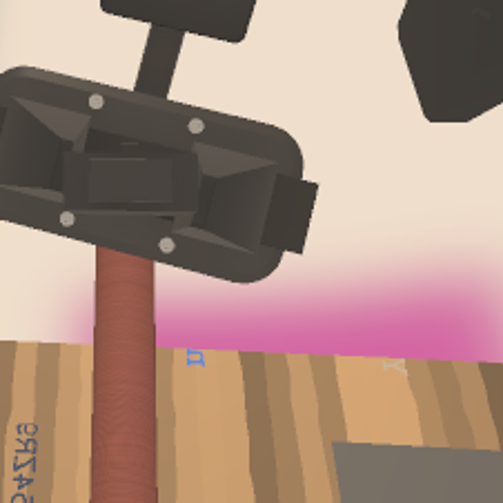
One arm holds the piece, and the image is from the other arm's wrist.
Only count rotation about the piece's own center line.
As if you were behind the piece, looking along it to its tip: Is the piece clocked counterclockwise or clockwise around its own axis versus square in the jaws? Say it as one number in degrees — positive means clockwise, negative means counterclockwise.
13.8
